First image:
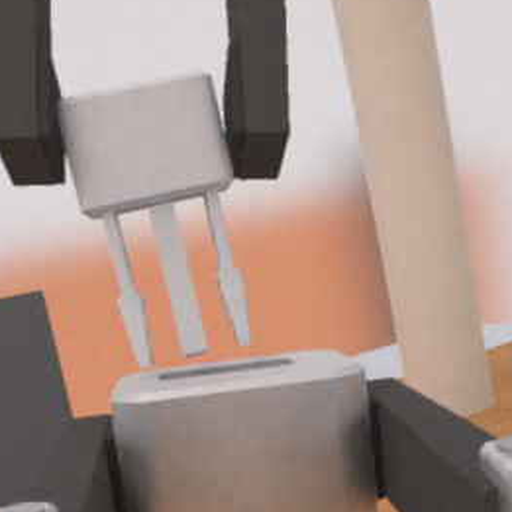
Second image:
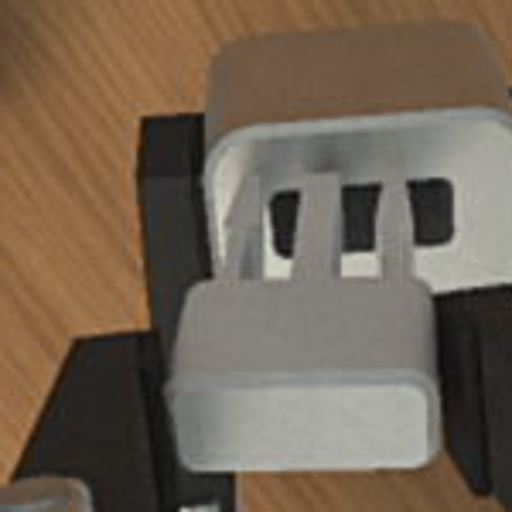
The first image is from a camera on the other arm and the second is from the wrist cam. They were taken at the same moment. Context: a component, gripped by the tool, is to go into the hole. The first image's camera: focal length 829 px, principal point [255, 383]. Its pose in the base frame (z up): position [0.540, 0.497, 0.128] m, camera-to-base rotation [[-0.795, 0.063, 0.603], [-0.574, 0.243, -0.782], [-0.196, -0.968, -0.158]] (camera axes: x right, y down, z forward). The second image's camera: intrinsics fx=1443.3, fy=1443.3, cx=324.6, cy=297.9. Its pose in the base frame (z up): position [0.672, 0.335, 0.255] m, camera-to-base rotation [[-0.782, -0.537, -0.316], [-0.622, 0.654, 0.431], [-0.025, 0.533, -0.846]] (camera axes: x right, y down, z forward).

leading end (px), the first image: [195, 353]
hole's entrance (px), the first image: [226, 369]
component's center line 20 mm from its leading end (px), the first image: [166, 229]
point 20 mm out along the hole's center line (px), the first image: [210, 240]
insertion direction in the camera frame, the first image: [0.11, 0.98, 0.15]
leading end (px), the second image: [324, 202]
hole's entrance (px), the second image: [362, 218]
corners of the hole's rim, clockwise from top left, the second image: [267, 191], [454, 176], [455, 244], [273, 260]
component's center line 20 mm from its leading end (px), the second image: [314, 297]
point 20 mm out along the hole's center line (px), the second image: [378, 312]
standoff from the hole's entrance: 2.7 mm
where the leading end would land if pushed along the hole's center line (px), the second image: [322, 191]
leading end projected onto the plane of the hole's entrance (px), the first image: [197, 369]

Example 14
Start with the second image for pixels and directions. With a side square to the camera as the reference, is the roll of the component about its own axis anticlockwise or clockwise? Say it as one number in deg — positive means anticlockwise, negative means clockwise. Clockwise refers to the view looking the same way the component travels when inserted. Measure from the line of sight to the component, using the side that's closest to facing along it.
+9

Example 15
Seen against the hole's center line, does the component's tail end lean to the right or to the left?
left

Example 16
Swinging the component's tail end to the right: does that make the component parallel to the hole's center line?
yes

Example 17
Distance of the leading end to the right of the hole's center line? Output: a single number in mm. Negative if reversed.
-4.0

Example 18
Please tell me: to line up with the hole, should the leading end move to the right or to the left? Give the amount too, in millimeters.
4.0 mm right

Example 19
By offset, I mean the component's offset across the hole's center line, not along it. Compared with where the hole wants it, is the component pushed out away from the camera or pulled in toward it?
Pulled in

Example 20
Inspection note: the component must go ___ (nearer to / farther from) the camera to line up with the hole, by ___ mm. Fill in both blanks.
Farther from, 4.3 mm

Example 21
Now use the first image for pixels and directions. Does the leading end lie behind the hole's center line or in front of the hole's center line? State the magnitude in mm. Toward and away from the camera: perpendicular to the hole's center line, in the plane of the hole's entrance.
3.8 mm behind

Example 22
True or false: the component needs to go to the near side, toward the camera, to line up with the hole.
True
